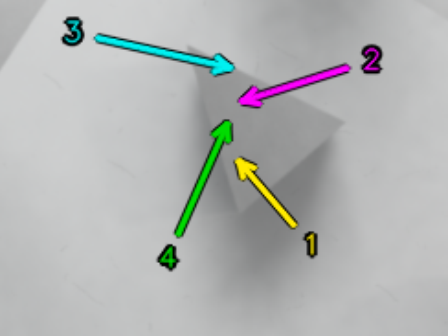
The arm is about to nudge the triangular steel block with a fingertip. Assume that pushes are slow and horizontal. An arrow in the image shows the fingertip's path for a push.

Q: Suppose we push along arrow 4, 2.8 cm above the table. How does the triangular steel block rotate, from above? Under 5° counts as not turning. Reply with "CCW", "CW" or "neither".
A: CW
